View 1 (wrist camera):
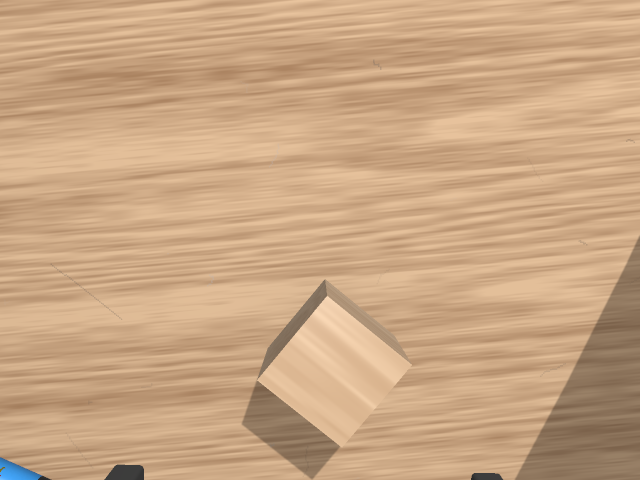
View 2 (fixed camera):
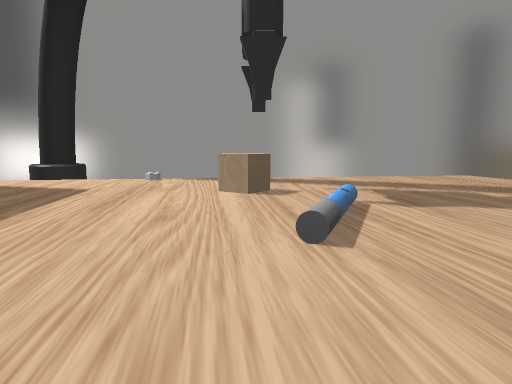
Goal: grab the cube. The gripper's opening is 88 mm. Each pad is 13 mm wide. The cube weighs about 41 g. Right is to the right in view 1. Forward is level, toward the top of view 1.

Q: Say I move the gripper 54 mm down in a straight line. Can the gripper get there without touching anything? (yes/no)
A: yes
